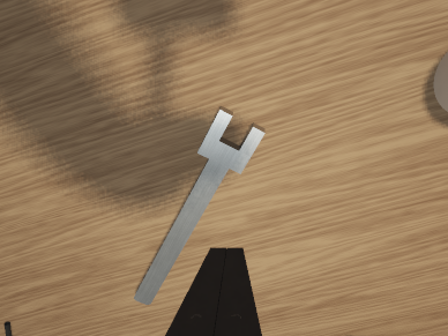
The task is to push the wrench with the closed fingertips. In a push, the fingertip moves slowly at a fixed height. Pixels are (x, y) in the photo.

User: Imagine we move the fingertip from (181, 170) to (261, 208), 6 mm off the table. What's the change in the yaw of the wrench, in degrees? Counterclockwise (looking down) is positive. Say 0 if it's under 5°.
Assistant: -33
